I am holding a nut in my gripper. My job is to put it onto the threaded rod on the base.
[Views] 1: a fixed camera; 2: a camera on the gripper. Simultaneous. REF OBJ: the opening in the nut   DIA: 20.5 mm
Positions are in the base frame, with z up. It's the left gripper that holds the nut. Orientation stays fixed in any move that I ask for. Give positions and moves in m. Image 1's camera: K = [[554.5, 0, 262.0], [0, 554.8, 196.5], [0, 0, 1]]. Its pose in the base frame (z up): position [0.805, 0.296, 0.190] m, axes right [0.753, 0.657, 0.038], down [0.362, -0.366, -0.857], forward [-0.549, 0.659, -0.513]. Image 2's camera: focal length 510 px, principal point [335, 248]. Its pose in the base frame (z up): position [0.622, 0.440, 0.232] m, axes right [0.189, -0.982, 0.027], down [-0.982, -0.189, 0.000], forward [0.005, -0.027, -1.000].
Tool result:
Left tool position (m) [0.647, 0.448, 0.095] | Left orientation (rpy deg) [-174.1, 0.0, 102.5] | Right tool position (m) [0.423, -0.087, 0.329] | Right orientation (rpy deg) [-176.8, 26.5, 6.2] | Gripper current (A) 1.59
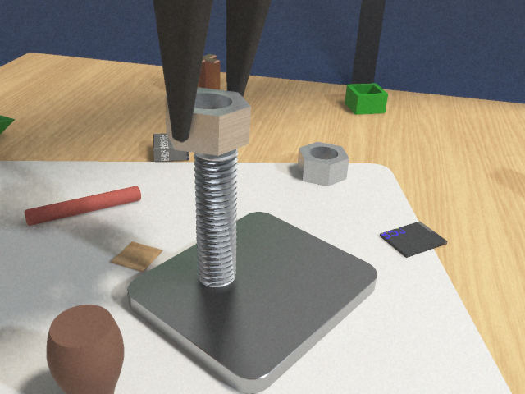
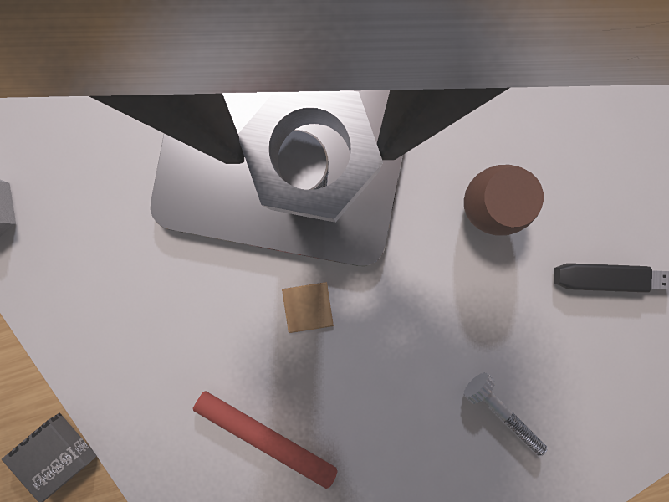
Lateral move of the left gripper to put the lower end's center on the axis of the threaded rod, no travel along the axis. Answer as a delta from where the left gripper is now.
[0.000, 0.006, 0.000]
